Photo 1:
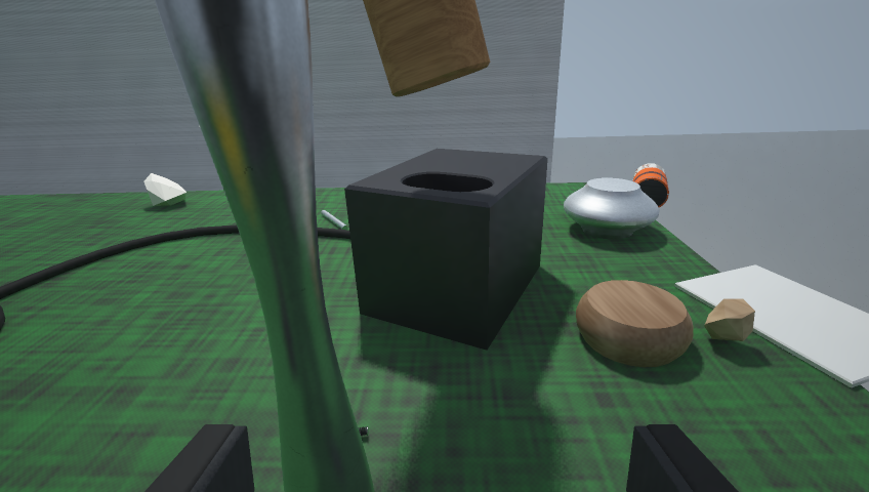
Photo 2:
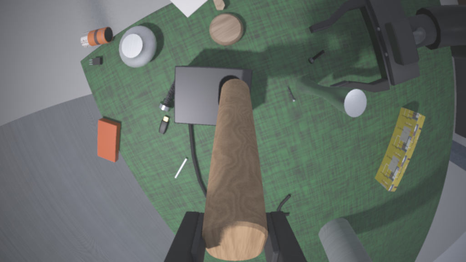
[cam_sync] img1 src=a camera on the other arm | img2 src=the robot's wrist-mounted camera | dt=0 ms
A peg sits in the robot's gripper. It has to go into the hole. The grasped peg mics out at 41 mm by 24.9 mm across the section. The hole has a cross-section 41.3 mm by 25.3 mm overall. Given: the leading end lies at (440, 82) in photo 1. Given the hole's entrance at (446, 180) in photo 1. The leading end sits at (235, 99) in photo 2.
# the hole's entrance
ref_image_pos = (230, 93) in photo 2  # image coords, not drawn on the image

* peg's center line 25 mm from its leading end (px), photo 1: (421, 14)
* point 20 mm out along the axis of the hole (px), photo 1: (445, 134)
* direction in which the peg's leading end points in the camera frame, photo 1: [0.29, 0.92, 0.27]
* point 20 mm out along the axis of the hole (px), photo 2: (230, 96)
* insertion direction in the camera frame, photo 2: [0.00, -0.32, 0.95]
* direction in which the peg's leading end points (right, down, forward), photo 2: [0.01, -0.57, 0.82]
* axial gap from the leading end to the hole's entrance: 41.0 mm
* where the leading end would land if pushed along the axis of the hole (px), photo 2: (234, 93)
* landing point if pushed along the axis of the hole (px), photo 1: (443, 184)

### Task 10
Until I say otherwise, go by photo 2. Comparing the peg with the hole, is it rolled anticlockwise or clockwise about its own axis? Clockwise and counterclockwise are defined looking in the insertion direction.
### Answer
anticlockwise

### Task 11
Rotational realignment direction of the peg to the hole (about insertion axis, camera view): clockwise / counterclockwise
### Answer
clockwise

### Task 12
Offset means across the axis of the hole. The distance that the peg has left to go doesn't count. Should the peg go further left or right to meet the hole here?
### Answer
left

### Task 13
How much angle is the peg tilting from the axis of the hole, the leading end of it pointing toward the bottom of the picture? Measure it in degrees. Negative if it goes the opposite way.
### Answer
-16

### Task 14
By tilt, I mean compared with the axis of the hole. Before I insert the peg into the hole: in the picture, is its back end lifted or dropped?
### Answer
Dropped

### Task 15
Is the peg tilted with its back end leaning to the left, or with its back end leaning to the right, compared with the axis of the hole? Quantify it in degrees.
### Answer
0°
